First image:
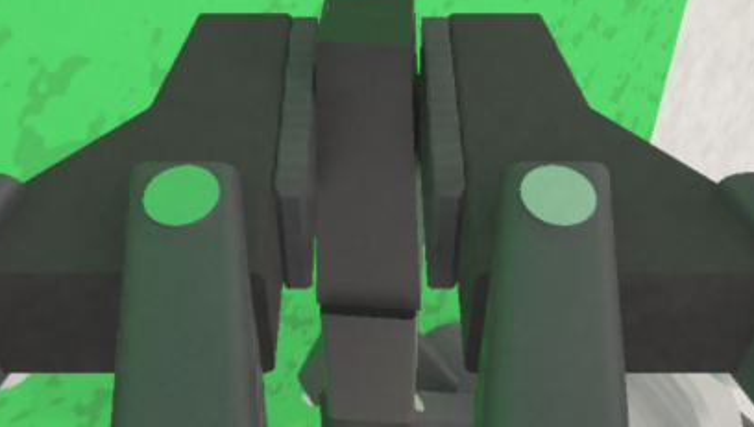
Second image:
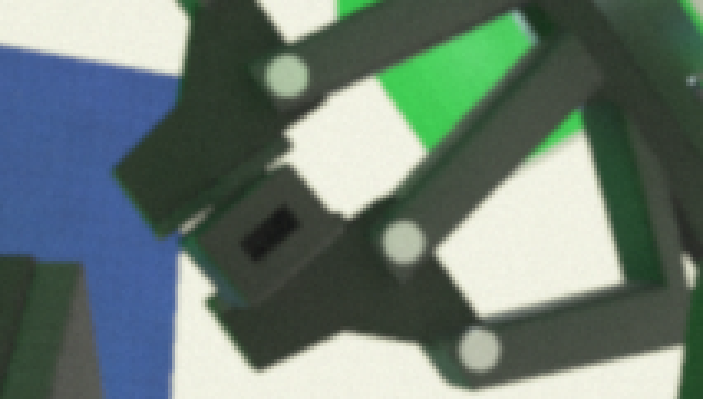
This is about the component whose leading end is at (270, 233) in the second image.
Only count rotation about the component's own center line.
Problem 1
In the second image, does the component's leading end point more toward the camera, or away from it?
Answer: toward
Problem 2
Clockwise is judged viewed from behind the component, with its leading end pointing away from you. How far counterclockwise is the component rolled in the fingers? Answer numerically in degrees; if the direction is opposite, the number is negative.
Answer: -5
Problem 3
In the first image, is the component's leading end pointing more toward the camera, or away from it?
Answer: away
